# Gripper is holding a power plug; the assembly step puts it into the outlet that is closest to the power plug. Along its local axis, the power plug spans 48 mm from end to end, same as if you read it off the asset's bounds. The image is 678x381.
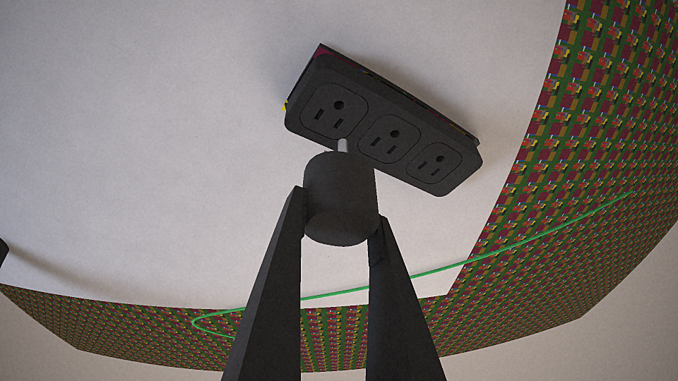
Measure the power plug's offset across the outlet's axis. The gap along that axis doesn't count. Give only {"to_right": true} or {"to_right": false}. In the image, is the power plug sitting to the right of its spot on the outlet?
{"to_right": true}
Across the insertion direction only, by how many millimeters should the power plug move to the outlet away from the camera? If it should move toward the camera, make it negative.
-2 mm
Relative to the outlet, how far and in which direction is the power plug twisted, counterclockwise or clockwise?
It's twisted 13° counterclockwise.
